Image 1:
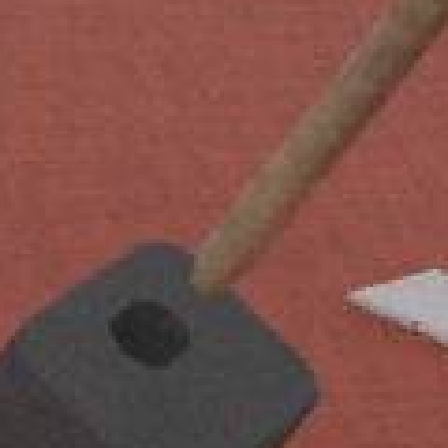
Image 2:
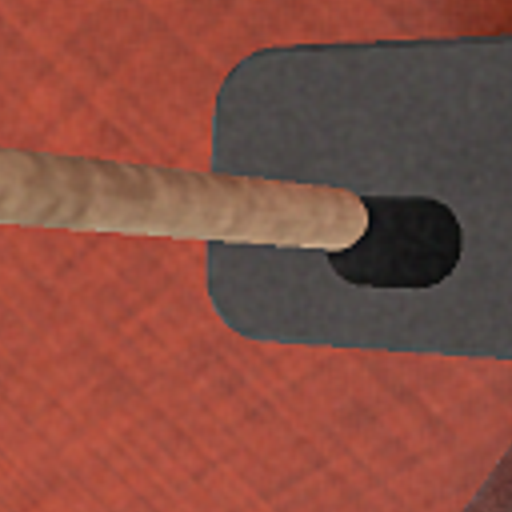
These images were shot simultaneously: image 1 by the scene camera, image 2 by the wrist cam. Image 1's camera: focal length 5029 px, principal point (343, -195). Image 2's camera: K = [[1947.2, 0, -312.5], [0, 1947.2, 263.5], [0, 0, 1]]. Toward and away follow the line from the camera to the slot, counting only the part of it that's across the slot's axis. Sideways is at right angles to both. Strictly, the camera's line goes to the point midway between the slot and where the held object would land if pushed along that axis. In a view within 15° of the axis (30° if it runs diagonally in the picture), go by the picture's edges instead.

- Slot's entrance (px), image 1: (150, 333)
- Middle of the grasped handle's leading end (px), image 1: (209, 281)
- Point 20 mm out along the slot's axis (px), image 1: (251, 205)
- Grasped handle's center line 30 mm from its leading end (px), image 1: (364, 84)
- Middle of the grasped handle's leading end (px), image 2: (335, 218)
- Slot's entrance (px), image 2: (391, 241)
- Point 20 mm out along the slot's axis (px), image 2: (268, 231)
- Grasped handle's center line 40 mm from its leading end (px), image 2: (37, 189)
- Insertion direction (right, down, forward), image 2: [0.72, 0.03, 0.69]
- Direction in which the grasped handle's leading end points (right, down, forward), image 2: [0.73, 0.03, 0.69]
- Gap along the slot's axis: 9.8 mm
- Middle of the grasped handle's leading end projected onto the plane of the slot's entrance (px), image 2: (393, 224)
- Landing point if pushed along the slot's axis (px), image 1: (160, 343)
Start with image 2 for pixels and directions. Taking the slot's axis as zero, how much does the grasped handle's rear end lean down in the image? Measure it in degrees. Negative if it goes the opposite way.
-0.1
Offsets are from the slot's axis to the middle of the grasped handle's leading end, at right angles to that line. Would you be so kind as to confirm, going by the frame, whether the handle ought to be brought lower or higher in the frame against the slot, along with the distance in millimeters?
Lower, 1.5 mm
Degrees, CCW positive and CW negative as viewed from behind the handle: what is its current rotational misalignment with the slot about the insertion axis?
-4.0°
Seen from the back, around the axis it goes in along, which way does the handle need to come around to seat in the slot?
Counterclockwise
